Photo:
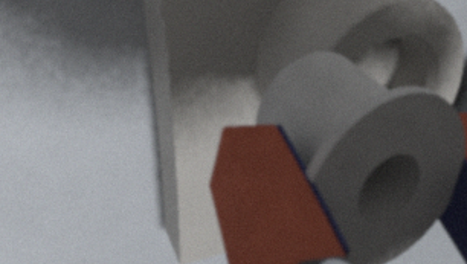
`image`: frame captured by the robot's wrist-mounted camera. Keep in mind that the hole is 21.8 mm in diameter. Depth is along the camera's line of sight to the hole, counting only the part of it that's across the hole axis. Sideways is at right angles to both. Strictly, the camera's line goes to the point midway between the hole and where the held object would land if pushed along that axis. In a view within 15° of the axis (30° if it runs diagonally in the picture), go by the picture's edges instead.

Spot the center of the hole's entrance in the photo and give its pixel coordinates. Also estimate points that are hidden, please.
(387, 97)

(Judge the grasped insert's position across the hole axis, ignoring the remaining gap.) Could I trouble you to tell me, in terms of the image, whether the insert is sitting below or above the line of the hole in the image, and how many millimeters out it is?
Below, 11.6 mm

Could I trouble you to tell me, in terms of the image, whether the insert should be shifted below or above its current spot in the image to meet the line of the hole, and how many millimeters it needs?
Above, 11.6 mm

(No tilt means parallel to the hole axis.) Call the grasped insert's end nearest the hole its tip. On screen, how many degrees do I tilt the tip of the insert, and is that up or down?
5°, up

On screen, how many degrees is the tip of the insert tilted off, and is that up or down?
5°, down

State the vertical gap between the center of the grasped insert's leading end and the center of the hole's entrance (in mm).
3.7 mm

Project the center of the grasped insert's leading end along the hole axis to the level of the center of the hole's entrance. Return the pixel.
(301, 100)

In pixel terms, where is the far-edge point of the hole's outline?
(410, 125)

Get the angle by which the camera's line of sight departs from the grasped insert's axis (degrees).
41°

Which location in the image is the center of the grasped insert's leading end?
(311, 112)

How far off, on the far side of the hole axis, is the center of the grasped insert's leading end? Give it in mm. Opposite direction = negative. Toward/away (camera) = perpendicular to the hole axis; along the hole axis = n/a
-15.8

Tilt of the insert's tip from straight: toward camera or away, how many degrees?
Away, 4°

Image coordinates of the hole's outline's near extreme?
(361, 65)

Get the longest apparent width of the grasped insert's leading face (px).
128 px

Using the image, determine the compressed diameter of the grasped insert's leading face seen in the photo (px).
94 px

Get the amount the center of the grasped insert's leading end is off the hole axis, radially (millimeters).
19.6 mm
